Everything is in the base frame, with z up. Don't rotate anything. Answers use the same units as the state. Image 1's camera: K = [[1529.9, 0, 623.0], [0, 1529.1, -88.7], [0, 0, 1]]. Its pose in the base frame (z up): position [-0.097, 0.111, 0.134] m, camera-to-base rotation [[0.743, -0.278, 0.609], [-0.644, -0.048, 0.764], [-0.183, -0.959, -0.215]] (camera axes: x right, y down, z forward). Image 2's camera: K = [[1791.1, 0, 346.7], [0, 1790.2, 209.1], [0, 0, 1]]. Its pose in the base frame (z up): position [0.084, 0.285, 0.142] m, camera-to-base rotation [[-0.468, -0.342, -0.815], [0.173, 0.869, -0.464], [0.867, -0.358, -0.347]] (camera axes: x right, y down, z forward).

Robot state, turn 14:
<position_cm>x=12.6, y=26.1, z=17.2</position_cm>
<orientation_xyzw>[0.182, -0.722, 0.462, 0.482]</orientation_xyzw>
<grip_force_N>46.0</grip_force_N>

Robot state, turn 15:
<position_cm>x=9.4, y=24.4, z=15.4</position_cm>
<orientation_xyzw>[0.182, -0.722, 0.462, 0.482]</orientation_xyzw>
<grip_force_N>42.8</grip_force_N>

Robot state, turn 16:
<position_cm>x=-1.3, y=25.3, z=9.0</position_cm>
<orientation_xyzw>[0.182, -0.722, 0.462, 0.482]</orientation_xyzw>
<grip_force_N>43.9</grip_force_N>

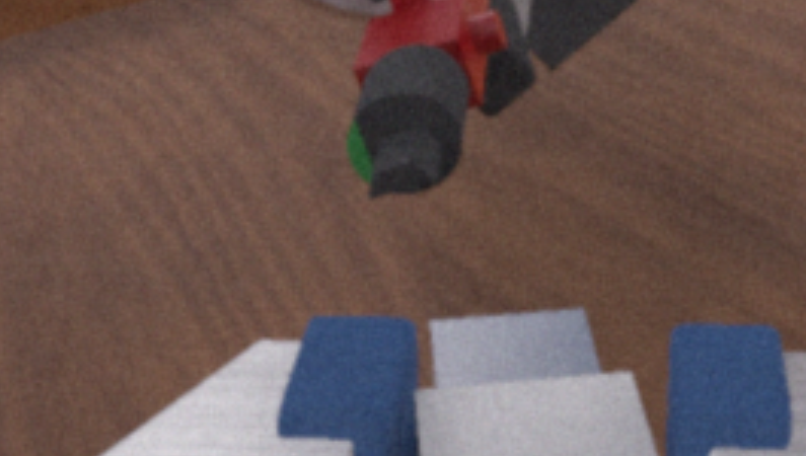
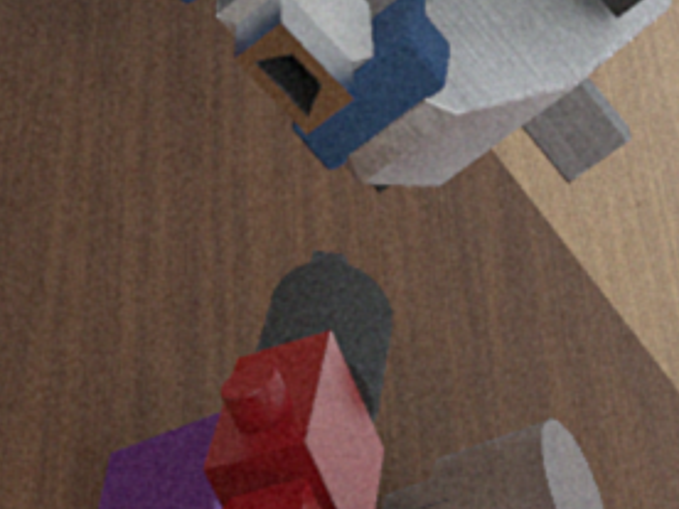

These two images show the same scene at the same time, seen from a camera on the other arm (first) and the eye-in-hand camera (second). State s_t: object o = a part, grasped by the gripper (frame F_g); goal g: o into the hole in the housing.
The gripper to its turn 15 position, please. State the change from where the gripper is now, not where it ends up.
x=10.7, y=-0.9, z=6.4
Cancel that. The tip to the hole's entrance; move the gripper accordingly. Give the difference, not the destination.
x=-0.8, y=-2.6, z=-0.4
